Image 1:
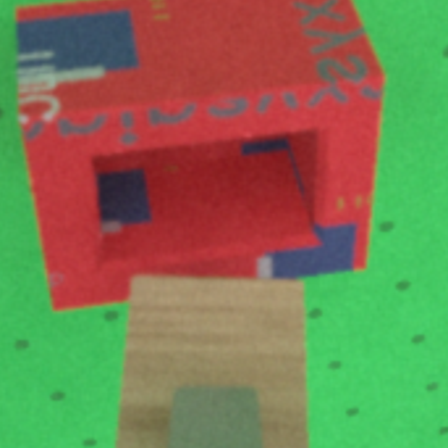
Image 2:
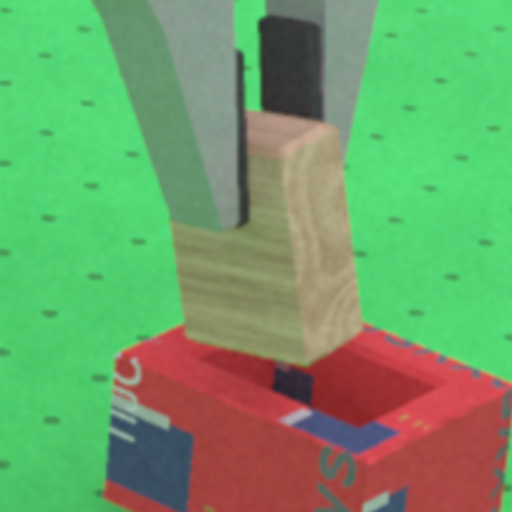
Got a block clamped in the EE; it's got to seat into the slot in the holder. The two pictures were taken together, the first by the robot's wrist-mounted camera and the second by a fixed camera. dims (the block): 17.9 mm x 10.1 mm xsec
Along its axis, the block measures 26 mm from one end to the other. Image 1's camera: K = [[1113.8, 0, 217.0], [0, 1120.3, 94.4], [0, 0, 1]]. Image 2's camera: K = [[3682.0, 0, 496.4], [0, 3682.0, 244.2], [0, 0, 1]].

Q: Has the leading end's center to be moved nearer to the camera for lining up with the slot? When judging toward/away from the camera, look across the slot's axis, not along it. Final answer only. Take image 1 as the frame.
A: Yes
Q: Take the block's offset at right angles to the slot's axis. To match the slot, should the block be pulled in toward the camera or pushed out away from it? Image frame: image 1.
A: Pulled in
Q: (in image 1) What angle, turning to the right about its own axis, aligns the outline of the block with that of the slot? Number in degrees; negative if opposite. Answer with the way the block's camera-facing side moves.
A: -1
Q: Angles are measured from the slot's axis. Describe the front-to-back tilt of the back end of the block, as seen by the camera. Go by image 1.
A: Leaning away from the camera
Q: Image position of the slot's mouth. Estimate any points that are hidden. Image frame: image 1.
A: [209, 203]
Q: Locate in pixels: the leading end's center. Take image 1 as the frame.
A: [217, 299]
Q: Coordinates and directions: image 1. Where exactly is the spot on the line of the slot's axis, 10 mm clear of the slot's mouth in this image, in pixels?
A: [224, 272]
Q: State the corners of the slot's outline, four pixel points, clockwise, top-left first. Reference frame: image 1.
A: [91, 161], [320, 133], [315, 240], [105, 268]
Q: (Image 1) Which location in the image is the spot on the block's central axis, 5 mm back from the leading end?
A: [216, 339]
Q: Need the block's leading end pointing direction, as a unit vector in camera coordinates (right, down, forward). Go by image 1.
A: [0.03, -0.71, 0.70]
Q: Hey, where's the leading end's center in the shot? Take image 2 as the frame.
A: [275, 340]
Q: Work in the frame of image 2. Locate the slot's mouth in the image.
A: [317, 367]
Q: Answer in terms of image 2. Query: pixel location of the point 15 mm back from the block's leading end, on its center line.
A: [259, 219]
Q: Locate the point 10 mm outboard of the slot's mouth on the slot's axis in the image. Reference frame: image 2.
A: [325, 289]
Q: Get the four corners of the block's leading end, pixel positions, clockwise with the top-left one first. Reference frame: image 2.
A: [198, 342], [244, 315], [352, 338], [306, 366]
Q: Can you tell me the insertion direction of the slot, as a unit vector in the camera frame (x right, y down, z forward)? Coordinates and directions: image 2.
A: [-0.11, 0.91, 0.40]
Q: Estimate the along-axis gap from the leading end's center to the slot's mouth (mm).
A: 6.2
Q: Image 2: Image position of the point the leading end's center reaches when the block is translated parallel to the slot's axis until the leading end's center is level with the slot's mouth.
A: [270, 388]
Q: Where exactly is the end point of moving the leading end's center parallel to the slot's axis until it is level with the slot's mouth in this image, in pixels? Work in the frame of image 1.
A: [209, 257]
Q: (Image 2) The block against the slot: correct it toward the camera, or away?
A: away
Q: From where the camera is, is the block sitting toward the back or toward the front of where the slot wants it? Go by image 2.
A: front
